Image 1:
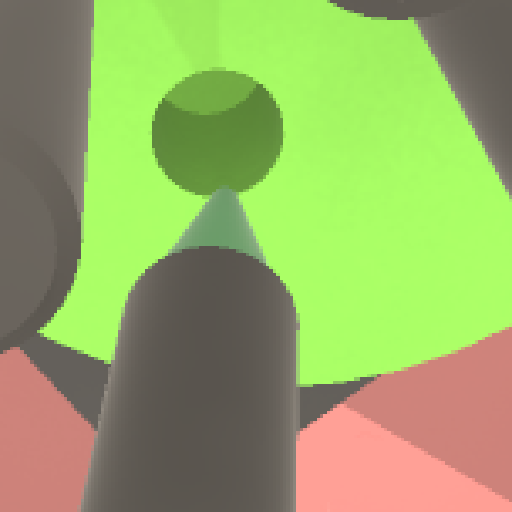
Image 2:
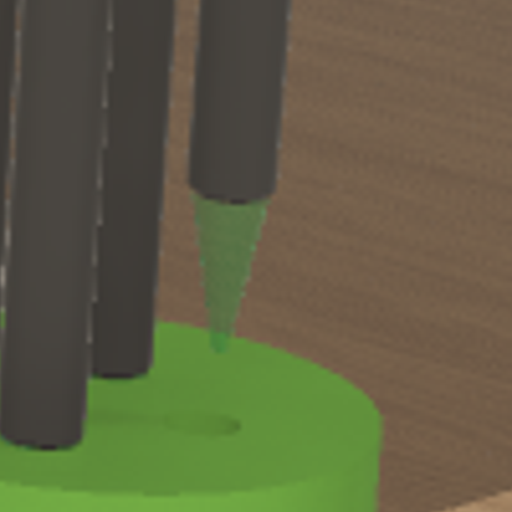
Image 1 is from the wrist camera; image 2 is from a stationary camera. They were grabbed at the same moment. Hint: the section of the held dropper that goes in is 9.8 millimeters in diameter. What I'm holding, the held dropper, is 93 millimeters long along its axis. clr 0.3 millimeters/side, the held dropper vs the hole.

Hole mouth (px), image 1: x=217, y=134
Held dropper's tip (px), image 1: x=225, y=199
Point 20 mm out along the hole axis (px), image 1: x=230, y=224
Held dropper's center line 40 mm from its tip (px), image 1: x=195, y=454
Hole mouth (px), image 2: x=200, y=423
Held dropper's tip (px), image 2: x=218, y=349
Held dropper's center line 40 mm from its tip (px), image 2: x=240, y=60
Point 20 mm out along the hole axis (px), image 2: x=210, y=277
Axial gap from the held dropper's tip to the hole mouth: 10 mm
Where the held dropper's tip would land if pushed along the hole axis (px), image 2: x=213, y=424
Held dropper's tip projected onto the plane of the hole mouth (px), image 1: x=218, y=154
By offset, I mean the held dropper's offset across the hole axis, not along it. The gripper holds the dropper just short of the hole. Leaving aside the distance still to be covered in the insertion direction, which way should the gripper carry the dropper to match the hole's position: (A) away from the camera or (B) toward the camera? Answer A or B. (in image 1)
B
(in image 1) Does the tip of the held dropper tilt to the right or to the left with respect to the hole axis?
Right
